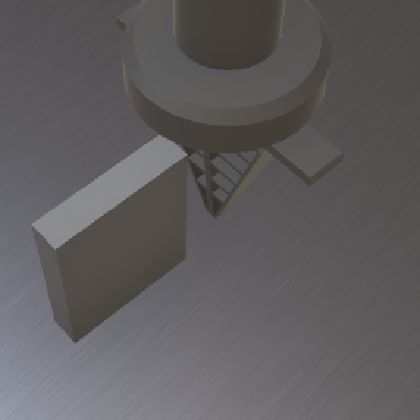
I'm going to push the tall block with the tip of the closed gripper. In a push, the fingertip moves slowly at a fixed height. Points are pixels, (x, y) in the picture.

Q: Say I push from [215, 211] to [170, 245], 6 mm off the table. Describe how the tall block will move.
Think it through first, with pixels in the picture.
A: In the picture, it goes mostly left.
The center of mass is at [116, 243]. Projected to the push's height, it's at [120, 282].
The push's line passes through the center of mass.
Pushing left, through the center of mass, slides it with almost no turn.
Answer: It slides along with almost no turn.
